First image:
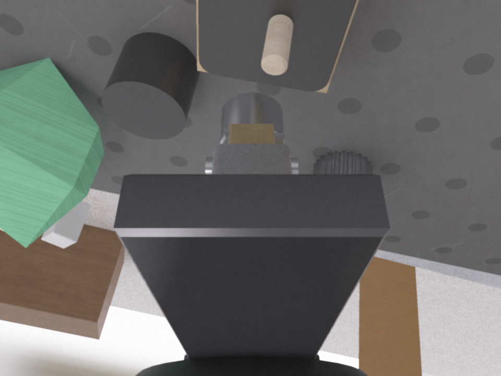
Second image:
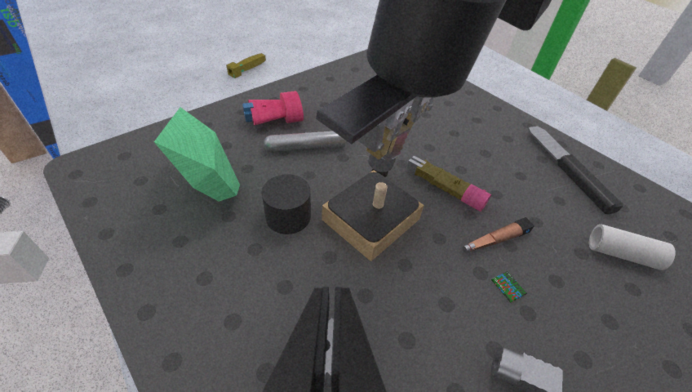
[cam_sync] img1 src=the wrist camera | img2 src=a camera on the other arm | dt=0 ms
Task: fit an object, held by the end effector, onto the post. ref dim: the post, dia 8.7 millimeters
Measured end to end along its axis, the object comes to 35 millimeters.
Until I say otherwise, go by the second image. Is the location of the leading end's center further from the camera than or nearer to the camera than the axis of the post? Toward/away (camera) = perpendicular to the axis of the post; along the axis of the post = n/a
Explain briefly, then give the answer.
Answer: The second image: leading end at (380, 162), post at (381, 185)
The first image: leading end at (252, 113), post at (274, 67)
Let g be the gap along the axis, d the offset away from the second image's camera, and s the offset to the right in the second image
s ≈ -3.8 mm
In the second image it looks 15.8 mm out along the axis: 0.71 g + 0.7 d + 0.01 s = 15.8
In the first image it looks 14.3 mm out along the axis: 0.68 g - 0.62 d - 0.4 s = 14.3
Solving: g = 20.5 mm, d = 1.9 mm
=> further
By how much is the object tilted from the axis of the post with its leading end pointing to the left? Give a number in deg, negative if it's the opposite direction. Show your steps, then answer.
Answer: Leading end at (380, 162)
10 mm back along its center line: (384, 152)
If it were straight, that would be at (382, 151)
The difference has a component of 1.9 px to the right
At about 1.47 px/mm, that's 1.9 / 1.47 = 1.3 mm
Its back end leans asin(1.3 / 10) = 7° that way, so its leading end points to the left
=> +7
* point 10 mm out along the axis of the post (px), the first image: (270, 89)
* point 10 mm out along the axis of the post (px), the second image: (383, 175)
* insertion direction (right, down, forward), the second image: [-0.06, 0.68, 0.73]
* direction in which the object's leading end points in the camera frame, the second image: [-0.18, 0.61, 0.77]
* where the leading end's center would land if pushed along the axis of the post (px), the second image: (376, 183)
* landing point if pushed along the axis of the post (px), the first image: (260, 66)
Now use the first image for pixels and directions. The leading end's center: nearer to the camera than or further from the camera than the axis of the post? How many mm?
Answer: 0.7 mm further
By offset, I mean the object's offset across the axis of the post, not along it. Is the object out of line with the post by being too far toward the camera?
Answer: No
